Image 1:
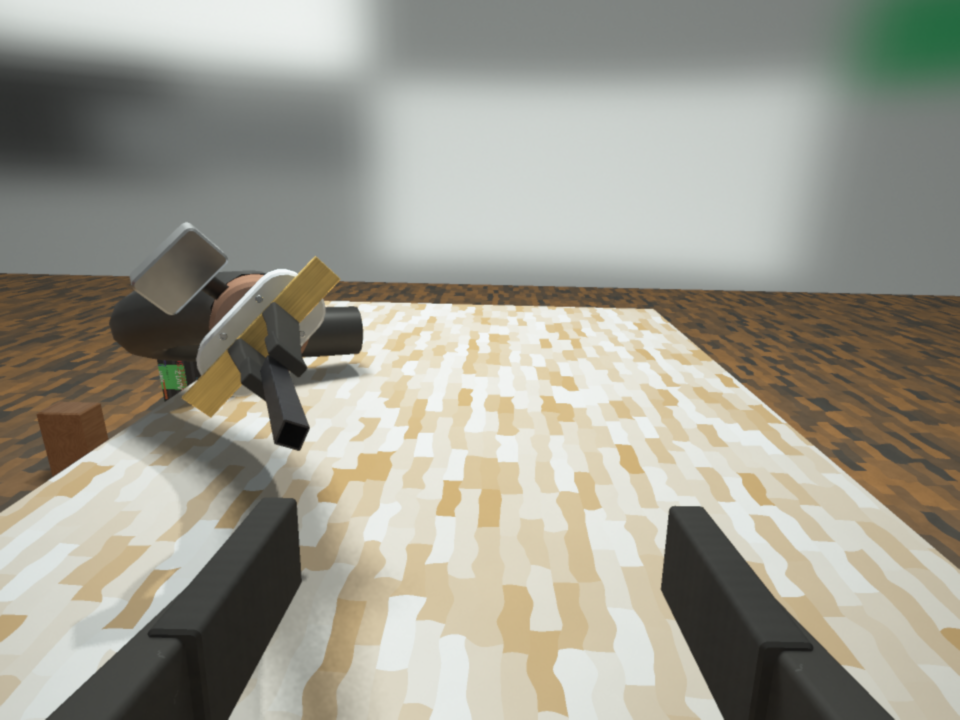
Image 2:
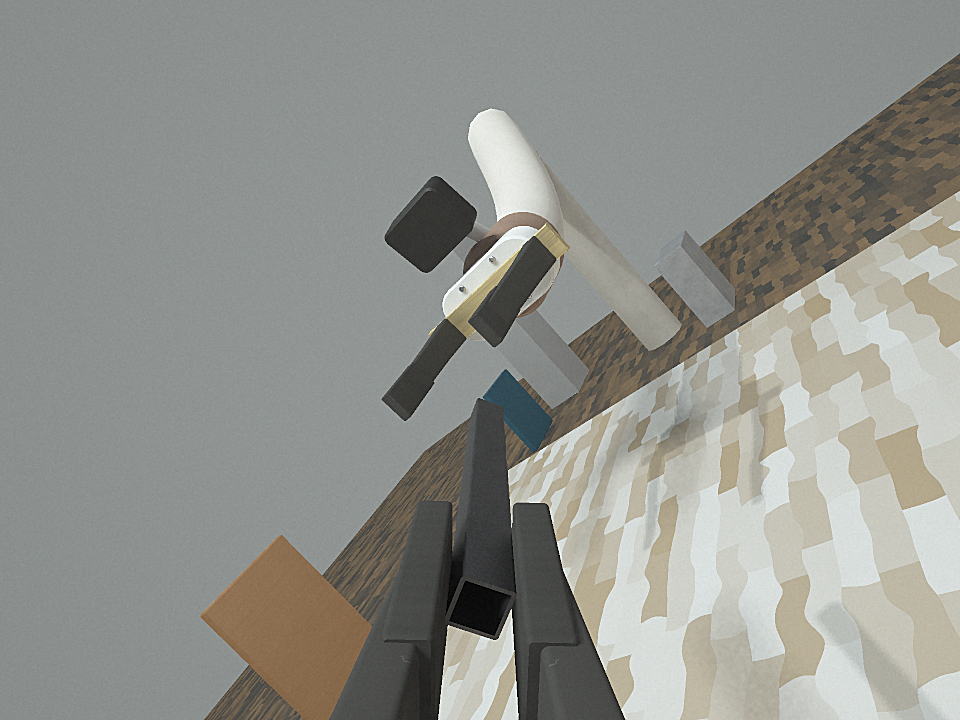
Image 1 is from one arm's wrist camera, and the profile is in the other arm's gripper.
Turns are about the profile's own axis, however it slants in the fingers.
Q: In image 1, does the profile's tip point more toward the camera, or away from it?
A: Toward
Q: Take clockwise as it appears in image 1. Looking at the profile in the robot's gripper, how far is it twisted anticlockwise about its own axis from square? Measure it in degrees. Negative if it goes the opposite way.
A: 19
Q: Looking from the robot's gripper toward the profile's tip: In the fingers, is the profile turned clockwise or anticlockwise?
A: Clockwise
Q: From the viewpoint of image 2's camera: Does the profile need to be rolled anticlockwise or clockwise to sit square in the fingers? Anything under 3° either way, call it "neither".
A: Anticlockwise
